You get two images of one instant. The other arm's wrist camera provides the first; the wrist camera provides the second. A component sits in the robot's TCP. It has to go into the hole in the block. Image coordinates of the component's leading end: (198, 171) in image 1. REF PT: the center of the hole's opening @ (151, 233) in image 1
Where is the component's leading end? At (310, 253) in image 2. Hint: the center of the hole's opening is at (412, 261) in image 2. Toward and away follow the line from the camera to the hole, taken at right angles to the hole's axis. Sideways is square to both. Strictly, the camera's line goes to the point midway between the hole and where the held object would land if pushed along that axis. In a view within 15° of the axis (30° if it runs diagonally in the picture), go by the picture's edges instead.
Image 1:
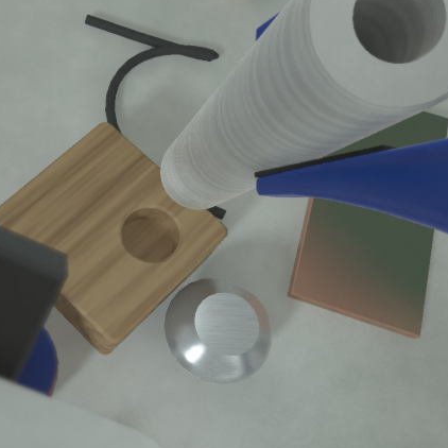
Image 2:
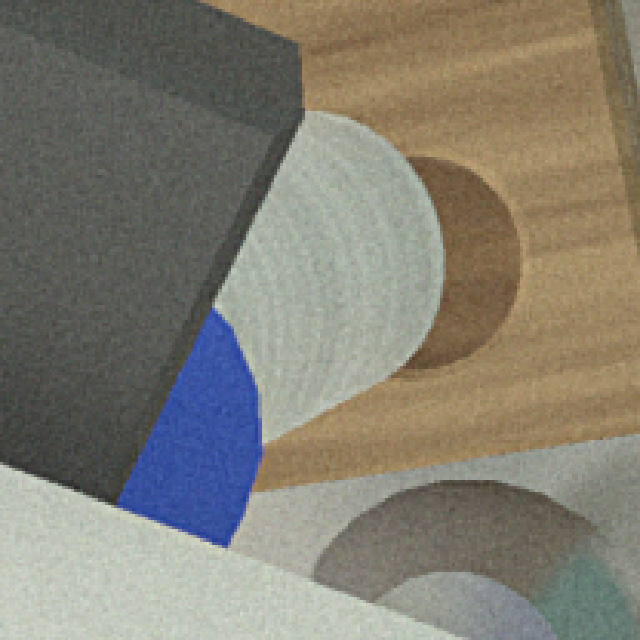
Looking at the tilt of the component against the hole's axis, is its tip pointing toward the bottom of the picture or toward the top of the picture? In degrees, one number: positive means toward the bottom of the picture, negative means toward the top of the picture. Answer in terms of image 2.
-14

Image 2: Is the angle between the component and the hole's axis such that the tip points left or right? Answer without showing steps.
right

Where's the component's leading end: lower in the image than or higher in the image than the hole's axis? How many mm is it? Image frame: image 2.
lower, 4 mm

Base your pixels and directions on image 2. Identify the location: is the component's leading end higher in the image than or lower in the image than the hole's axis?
lower

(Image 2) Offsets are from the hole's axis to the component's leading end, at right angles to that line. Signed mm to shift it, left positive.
3 mm

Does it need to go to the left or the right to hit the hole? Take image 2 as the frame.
left
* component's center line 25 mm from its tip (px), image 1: (220, 154)
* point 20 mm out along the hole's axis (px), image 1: (160, 215)
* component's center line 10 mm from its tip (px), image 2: (261, 271)
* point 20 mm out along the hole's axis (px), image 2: (375, 248)
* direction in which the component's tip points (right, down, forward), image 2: [0.48, -0.11, 0.87]
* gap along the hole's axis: 60 mm
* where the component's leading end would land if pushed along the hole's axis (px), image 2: (438, 291)
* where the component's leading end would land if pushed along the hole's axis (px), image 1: (161, 235)
